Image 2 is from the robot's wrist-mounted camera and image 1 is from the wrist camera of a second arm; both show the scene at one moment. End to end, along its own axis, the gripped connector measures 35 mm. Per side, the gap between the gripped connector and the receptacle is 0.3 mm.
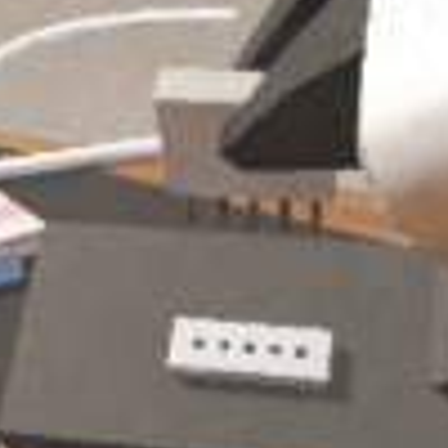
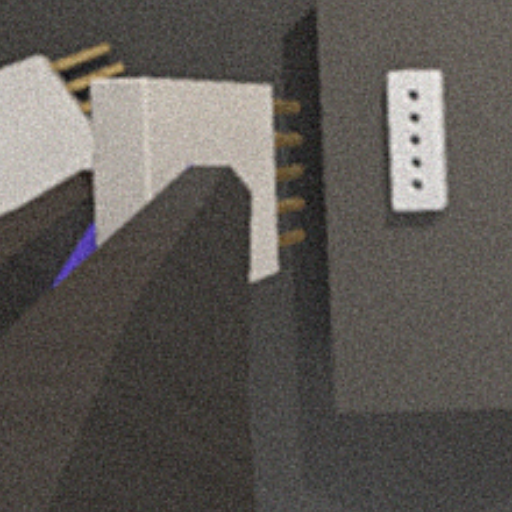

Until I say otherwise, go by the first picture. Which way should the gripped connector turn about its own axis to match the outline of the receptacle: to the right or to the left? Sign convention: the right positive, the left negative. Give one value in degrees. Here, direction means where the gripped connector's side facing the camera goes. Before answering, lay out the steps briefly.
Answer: Across its tip, its midline runs from (188, 218) to (321, 227)
Matched to the receptacle, that would run from (188, 218) to (321, 226)
So it's rolled about 0°
Answer: 0
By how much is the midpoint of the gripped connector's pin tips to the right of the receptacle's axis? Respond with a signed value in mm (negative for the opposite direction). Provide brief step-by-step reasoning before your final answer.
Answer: Tip at (254, 222), receptacle at (249, 348)
Gap along the axis ≈ 46.6 mm
Pushed straight in, it lands at (259, 353)
Its miss has a component of 9.1 px to the right
Scale that way ≈ 5.07 px/mm
Offset = 9.1 / 5.07 = 1.8 mm
Answer: +1.8
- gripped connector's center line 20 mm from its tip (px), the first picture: (250, 149)
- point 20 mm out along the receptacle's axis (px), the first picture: (247, 297)
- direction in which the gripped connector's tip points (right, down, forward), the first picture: [0.17, 0.47, 0.86]
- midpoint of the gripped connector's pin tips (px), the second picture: (296, 171)
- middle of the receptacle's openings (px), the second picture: (414, 140)
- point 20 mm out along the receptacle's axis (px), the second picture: (375, 147)
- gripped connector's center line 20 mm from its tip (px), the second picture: (212, 185)
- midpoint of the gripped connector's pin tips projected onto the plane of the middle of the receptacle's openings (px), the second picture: (409, 149)
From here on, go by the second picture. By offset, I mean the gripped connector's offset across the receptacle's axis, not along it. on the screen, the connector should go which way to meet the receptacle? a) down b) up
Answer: b
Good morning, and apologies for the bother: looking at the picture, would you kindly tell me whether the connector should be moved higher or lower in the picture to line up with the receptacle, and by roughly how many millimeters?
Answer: Higher, by 1.8 mm
